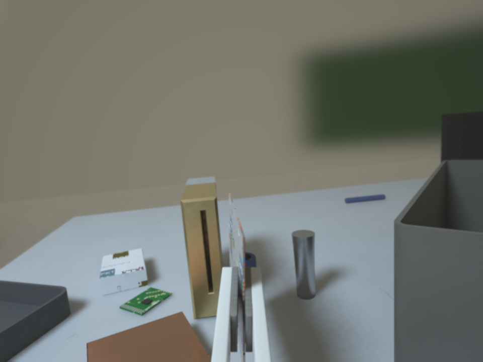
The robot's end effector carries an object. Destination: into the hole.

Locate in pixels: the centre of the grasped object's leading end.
(229, 234)

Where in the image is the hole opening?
(207, 252)

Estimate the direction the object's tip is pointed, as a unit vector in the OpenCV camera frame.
[-0.10, -0.14, 0.98]

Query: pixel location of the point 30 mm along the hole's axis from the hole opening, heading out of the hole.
(207, 273)

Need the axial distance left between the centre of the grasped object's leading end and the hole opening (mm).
4.1 mm

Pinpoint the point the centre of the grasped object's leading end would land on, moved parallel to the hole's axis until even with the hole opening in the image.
(229, 232)

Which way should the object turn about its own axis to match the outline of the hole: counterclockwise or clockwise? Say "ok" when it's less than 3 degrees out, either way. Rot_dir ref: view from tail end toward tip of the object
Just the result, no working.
counterclockwise

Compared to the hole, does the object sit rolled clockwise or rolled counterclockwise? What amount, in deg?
clockwise, 4 degrees

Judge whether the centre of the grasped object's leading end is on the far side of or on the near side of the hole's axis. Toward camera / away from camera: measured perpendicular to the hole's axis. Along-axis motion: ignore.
near side

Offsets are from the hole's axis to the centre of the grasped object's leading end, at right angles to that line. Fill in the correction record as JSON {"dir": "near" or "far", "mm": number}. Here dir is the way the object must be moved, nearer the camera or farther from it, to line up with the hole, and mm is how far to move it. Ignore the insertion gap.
{"dir": "far", "mm": 12.0}

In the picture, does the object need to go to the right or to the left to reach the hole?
It needs to go to the left.

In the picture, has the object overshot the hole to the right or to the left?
It has overshot to the right.

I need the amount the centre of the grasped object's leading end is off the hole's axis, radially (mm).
19.6 mm
